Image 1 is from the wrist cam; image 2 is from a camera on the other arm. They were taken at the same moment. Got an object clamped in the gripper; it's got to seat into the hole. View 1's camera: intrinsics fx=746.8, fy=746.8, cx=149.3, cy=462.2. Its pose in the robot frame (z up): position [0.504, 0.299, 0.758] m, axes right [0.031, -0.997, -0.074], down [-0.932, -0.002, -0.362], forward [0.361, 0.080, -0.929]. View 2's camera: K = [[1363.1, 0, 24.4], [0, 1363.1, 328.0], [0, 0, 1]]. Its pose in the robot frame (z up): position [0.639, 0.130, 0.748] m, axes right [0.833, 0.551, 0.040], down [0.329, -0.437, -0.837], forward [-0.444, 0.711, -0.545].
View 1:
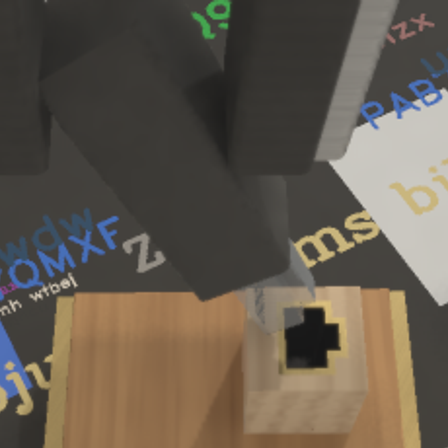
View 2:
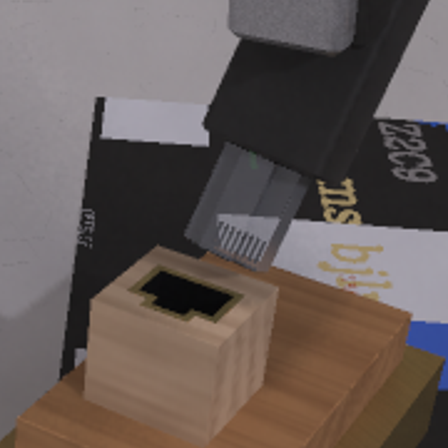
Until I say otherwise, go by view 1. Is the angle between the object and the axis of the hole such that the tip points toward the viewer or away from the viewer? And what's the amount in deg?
toward, 2 deg
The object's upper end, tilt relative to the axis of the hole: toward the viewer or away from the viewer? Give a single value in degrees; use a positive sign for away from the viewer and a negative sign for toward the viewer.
+2
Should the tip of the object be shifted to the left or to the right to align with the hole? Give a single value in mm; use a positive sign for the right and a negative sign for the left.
+4.7
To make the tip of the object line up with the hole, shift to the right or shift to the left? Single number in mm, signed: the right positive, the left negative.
+4.7
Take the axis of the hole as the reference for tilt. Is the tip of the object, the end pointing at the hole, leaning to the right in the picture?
Yes
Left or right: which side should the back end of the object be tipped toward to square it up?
Right
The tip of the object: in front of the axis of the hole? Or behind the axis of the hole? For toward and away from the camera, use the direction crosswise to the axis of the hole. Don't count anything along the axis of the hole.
behind
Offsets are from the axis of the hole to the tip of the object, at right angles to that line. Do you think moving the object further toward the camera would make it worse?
No
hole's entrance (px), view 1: (305, 337)
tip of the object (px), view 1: (283, 302)
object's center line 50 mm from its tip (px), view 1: (112, 46)
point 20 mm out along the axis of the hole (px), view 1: (322, 265)
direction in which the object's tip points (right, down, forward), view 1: [0.53, 0.43, 0.73]
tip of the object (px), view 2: (225, 255)
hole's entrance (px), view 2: (186, 293)
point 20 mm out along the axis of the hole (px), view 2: (201, 167)
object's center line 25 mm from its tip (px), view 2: (301, 91)
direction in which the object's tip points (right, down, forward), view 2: [-0.39, 0.90, 0.20]
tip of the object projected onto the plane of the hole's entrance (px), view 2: (220, 288)
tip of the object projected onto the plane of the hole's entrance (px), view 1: (280, 320)
